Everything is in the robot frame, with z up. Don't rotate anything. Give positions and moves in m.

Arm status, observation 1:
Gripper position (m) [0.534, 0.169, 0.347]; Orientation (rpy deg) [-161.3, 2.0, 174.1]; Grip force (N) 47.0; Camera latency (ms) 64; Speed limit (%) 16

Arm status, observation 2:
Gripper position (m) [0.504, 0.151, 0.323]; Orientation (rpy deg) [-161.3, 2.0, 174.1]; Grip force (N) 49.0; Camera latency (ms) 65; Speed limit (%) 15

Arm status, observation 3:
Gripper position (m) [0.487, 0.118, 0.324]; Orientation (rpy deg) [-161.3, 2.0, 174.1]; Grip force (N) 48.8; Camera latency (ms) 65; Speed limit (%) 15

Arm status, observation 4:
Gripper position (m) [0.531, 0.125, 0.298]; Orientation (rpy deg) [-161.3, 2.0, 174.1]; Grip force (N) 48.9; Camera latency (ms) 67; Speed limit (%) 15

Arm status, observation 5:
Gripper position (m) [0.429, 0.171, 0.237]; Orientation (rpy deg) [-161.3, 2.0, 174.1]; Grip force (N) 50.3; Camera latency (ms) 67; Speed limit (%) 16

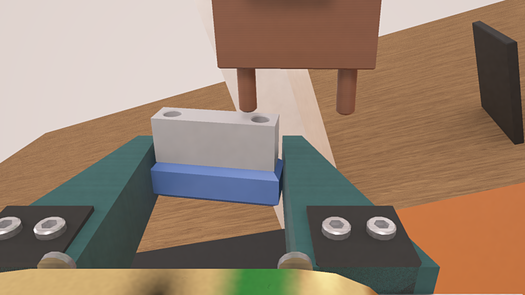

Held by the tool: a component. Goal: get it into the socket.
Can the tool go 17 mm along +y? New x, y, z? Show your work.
Now at [0.429, 0.171, 0.237]
Move by [0.000, 0.017, 0.000]
x: 0.429 + 0.000 = 0.429
y: 0.171 + 0.017 = 0.188
z: 0.237 + 0.000 = 0.237
Answer: [0.429, 0.188, 0.237]
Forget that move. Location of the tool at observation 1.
[0.534, 0.169, 0.347]
